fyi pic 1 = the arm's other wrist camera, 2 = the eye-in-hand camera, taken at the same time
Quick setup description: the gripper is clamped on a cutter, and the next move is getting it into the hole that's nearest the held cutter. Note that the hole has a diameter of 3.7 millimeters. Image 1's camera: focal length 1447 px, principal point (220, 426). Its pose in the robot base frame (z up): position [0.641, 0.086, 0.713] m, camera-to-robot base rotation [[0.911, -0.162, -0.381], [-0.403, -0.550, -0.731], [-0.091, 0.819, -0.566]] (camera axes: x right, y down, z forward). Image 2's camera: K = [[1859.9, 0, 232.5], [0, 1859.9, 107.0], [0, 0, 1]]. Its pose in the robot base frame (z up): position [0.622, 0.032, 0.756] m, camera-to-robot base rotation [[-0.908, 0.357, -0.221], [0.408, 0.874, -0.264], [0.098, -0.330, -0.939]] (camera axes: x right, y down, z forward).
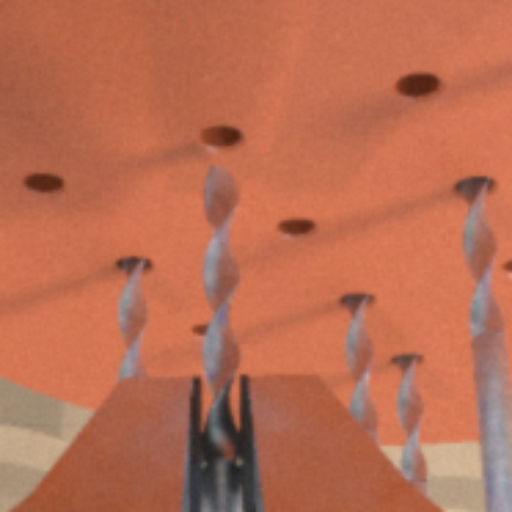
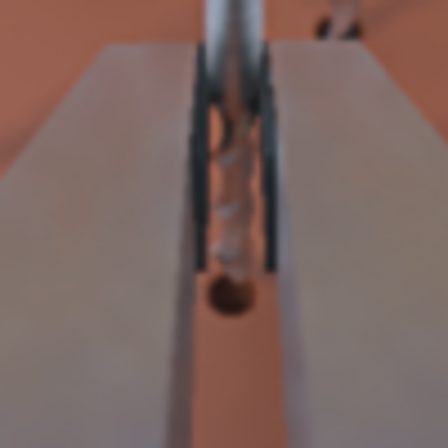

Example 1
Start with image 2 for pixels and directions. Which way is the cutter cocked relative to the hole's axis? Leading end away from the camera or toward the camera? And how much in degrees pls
5 deg away

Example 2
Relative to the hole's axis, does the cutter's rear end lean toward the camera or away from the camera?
toward

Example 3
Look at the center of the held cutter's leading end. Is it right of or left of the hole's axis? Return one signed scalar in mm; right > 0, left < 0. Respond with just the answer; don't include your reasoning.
0.0

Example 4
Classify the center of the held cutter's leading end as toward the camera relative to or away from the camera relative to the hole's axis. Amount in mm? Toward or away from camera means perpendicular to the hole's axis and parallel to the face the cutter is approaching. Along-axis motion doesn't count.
0.6 mm away

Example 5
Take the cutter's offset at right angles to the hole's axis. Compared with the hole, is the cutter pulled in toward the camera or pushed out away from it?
Pushed out
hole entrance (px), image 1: (220, 139)
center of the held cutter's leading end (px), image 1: (221, 174)
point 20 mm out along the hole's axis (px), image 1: (224, 348)
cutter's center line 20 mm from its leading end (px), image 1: (221, 376)
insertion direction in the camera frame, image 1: [-0.02, -0.93, 0.36]
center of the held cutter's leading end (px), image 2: (231, 264)
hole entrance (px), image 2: (232, 292)
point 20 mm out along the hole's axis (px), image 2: (229, 152)
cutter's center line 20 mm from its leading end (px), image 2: (232, 144)
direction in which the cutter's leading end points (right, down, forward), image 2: [-0.01, 0.46, 0.89]
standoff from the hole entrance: 3.1 mm
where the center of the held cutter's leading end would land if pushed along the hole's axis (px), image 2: (231, 284)
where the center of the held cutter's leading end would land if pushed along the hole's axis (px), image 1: (220, 143)

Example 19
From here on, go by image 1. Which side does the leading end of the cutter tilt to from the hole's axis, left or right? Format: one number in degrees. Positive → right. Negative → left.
1

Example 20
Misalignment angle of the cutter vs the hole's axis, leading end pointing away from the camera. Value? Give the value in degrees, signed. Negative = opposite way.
5

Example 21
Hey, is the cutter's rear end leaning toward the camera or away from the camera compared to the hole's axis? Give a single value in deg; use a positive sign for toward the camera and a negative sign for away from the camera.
5
